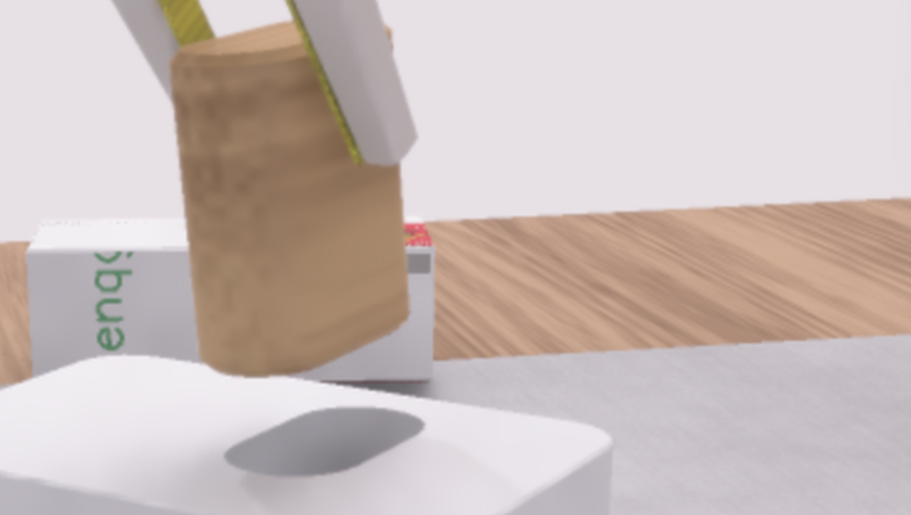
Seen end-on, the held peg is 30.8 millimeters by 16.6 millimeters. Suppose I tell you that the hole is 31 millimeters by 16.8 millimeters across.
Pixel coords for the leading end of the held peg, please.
(307,343)
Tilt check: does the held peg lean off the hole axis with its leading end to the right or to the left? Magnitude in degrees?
right, 4 degrees
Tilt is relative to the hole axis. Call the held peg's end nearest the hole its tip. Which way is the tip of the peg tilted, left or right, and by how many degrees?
Right, 4 degrees
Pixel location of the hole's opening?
(327,439)
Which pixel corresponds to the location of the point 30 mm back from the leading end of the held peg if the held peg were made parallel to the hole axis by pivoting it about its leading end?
(306,86)
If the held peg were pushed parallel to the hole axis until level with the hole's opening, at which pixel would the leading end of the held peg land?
(308,436)
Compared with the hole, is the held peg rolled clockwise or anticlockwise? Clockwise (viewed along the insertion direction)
clockwise
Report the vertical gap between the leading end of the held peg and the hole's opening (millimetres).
11.5 mm
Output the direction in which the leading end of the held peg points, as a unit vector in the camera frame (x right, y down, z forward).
[0.08, 0.93, 0.36]
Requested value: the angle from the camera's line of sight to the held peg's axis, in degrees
75 degrees
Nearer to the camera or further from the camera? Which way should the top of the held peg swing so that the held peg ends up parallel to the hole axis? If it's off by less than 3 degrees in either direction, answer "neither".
neither
